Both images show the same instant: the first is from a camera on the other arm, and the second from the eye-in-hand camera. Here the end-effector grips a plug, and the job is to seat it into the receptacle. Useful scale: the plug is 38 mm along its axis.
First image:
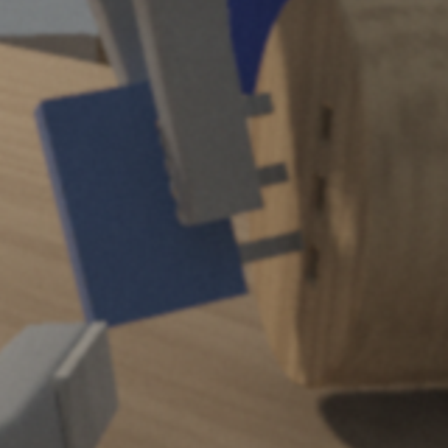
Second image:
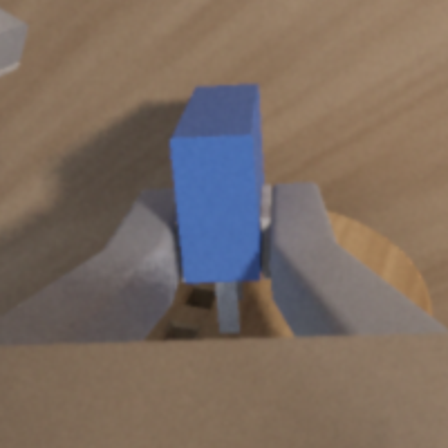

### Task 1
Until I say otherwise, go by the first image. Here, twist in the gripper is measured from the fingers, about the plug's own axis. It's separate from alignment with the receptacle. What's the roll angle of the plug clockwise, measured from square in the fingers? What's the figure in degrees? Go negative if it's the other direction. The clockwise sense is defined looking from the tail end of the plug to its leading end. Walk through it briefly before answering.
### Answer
Across its leading end, its midline runs from (267, 92) to (302, 250)
Square in the fingers, that would run from (267, 92) to (302, 250)
So it's rolled about 0°
Answer: 0
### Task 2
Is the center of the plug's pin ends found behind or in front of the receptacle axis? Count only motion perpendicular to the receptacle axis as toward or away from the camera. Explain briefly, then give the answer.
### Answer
The first image: leading end at (284, 172), receptacle at (317, 195)
The second image: leading end at (234, 295), receptacle at (201, 295)
Let g be the gap along the axis, d the offset away from the first image's camera, and s the offset downward in the first image
s ≈ -3.8 mm
In the first image it looks 5.7 mm out along the axis: 0.95 g + 0.31 d = 5.7
In the second image it looks 6.4 mm across the axis (right is positive): 0.97 d + 0.23 s = 6.4
Solving: g = 3.6 mm, d = 7.5 mm
Answer: Behind
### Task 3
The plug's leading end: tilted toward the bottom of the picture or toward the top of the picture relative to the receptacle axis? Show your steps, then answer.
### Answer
Leading end at (284, 172)
30 mm back along its center line: (114, 208)
If it were straight, that would be at (109, 167)
The difference has a component of 40.7 px toward the bottom of the picture
At about 6.14 px/mm, that's 40.7 / 6.14 = 6.6 mm
Its tail end leans asin(6.6 / 30) = 13° that way, so its leading end points toward the top of the picture
Answer: Up
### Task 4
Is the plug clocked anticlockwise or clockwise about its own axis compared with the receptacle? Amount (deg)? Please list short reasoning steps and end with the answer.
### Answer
Across its leading end, its midline runs from (267, 92) to (302, 250)
Matched to the receptacle, that would run from (274, 93) to (294, 247)
So it's rolled about 17° anticlockwise
Answer: 17° anticlockwise
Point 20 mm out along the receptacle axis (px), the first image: (200, 193)
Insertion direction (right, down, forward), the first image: [0.93, -0.02, 0.36]
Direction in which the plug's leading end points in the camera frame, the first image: [0.91, -0.24, 0.34]
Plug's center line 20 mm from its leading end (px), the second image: (227, 201)
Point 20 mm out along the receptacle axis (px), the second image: (191, 217)
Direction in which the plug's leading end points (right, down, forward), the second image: [0.06, 0.93, 0.36]
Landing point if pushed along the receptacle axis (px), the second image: (235, 308)
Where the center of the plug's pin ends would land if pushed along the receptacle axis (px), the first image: (304, 172)
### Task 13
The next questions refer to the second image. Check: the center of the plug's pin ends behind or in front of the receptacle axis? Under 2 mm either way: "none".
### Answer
In front
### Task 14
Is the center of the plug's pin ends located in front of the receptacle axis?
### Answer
Yes
